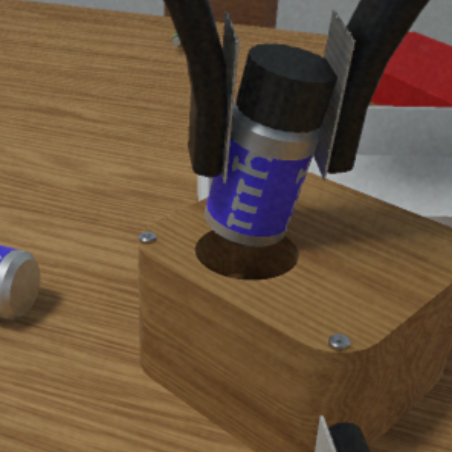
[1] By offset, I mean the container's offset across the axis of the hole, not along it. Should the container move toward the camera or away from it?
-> toward
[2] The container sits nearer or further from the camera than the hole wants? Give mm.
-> Further, 8.9 mm.
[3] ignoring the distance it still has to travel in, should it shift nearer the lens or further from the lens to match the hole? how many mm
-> nearer the lens, 8.9 mm
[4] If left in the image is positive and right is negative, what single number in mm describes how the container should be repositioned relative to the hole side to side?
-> -1.5 mm
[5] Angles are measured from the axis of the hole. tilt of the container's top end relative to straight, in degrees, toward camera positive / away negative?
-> +2.4°
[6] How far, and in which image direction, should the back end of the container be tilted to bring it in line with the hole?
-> 10.3° to the left
